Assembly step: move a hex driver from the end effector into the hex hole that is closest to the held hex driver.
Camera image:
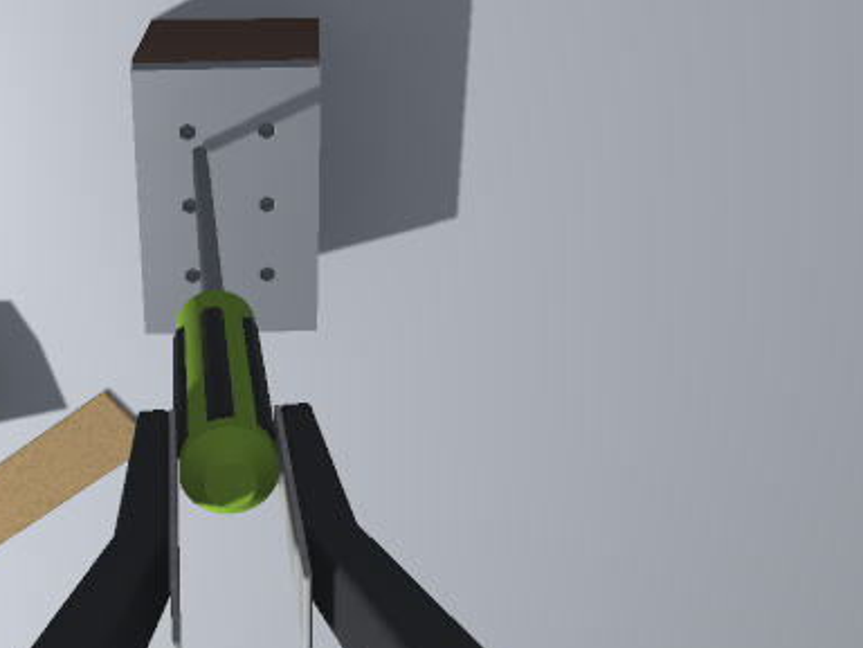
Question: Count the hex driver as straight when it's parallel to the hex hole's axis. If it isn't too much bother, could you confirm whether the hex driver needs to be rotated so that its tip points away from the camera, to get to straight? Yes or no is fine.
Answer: No

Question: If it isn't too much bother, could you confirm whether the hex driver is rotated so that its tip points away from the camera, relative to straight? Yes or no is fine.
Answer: Yes

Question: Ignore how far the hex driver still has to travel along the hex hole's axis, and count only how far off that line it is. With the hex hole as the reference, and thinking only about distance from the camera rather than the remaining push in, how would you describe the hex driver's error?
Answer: Further from the camera than the target

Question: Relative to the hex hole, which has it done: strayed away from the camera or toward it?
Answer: away

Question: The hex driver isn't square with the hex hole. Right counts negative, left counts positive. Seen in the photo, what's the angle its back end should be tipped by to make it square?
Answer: 2°

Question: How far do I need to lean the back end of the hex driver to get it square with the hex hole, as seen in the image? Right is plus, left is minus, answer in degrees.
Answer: -2°

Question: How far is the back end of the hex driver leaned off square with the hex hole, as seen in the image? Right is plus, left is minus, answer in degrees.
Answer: 2°

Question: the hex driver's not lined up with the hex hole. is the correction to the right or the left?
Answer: to the left
